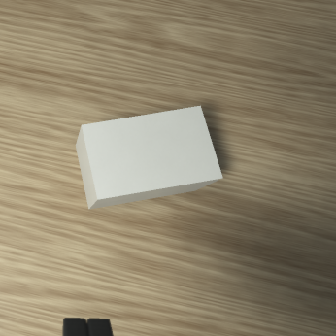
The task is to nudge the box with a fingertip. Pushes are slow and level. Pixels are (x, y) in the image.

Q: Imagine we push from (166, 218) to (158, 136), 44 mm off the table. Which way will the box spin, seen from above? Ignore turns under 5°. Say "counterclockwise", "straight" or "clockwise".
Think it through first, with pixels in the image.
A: In the image, it goes mostly up.
The center of mass is at (141, 160). Projected to the push's height, it's at (148, 153).
The push's line passes right of the center of mass.
Pushing up, right of the center of mass, turns it counterclockwise.
Answer: counterclockwise
